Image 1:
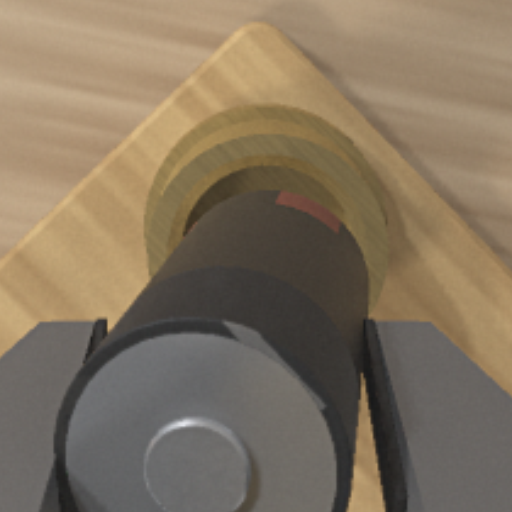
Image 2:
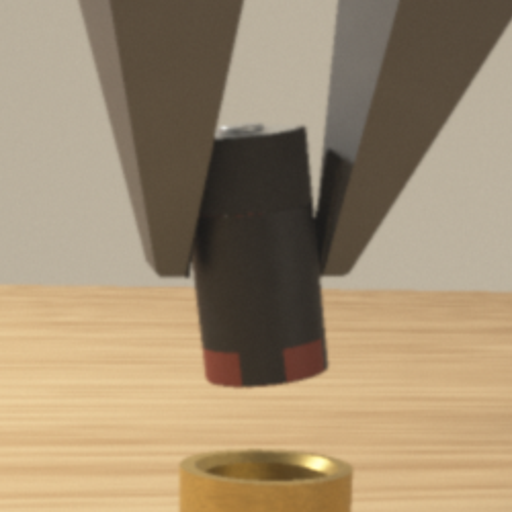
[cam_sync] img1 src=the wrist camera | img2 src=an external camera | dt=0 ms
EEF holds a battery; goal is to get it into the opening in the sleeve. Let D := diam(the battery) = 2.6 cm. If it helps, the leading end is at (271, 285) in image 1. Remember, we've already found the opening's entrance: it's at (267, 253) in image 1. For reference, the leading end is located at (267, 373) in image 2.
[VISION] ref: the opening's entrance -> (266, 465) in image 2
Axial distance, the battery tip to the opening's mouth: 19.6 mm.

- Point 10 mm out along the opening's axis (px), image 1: (269, 271)
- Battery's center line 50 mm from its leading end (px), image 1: (198, 466)
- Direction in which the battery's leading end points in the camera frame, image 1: [0.15, -0.13, 0.98]
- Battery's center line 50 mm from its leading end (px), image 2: (241, 131)
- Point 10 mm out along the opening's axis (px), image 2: (267, 419)
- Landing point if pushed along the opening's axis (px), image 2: (264, 464)
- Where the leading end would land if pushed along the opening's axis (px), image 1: (267, 247)
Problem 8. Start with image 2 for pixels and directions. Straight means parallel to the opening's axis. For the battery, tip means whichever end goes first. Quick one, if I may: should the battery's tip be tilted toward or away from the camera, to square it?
Toward
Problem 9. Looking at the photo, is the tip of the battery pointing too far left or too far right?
It's pointing too far right.
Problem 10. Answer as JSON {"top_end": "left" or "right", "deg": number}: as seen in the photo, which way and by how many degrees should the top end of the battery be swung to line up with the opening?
{"top_end": "right", "deg": 7}
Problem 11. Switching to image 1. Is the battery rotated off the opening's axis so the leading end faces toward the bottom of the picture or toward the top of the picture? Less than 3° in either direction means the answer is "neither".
neither
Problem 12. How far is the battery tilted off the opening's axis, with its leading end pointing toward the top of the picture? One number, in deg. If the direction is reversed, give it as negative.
1
